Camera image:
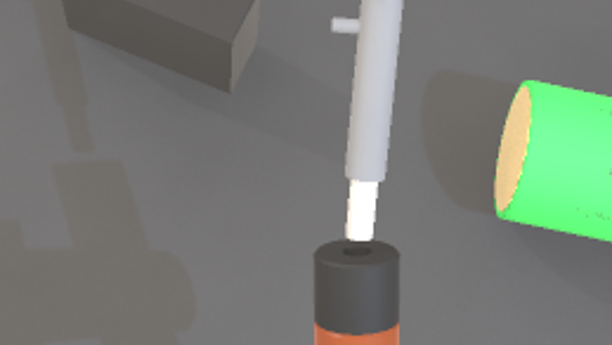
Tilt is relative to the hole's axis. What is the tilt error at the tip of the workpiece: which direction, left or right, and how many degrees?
Left, 5.4°
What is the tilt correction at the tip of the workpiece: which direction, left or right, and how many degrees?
Right, 5.4°
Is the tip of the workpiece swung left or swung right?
It's swung left.
